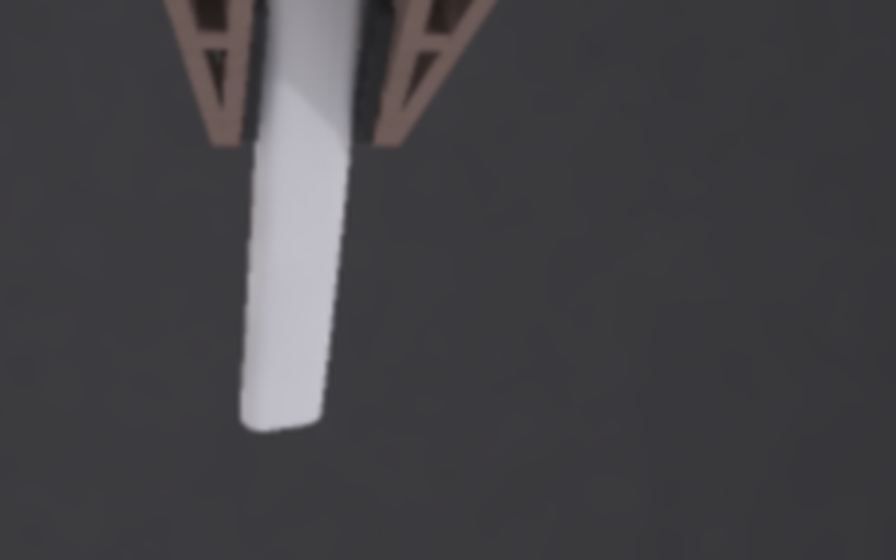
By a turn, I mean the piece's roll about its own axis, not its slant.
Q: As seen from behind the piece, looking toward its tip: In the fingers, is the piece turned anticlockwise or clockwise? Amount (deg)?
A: Anticlockwise, 12°
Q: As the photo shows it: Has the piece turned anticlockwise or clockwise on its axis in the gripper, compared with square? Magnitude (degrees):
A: Anticlockwise, 12°
